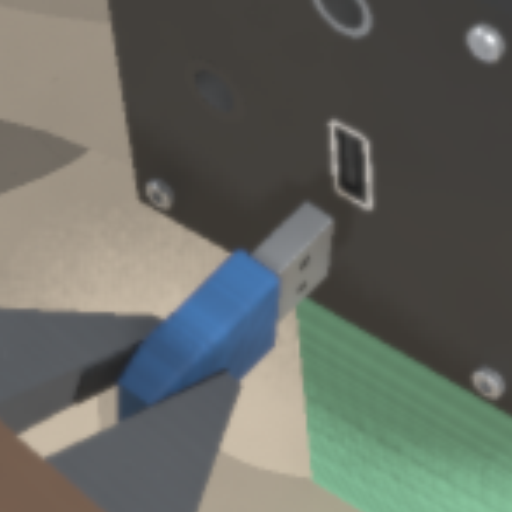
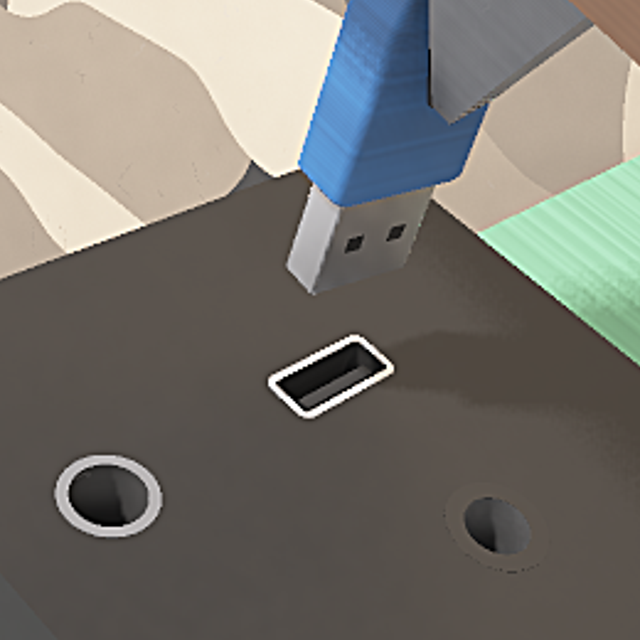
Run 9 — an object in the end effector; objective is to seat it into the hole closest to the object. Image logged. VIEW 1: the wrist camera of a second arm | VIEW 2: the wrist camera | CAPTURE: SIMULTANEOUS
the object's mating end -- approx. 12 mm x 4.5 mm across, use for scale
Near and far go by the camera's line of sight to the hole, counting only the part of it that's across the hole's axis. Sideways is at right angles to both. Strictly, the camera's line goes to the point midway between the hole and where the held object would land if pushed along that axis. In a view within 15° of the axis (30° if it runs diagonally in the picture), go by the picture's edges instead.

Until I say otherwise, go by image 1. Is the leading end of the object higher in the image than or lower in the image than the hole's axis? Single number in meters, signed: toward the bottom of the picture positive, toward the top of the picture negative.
0.0035
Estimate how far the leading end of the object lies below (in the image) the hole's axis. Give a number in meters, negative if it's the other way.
0.0035
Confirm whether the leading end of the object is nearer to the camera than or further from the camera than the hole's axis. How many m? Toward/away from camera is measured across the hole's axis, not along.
Nearer, 0.0010 m
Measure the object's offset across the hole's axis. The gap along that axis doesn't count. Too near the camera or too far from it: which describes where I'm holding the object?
Too near the camera.
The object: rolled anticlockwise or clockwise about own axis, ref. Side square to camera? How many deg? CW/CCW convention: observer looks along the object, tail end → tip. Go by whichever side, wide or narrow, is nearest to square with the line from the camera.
Anticlockwise, 22°
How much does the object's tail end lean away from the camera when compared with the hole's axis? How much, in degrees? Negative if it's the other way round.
0
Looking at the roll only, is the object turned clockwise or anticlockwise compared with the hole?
Clockwise
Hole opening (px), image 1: (351, 165)
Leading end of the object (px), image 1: (317, 237)
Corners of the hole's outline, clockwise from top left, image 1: (334, 124), (364, 140), (368, 205), (338, 189)
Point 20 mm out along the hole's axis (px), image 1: (253, 261)
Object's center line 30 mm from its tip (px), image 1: (163, 391)
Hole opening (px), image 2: (332, 375)
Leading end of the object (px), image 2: (345, 267)
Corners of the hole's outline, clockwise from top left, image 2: (273, 382), (356, 339), (388, 367), (306, 413)
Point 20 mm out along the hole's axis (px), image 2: (388, 225)
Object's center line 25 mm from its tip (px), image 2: (421, 58)
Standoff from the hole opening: 0.0115 m
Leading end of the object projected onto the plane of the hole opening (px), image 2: (315, 350)
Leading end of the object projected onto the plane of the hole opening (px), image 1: (373, 182)
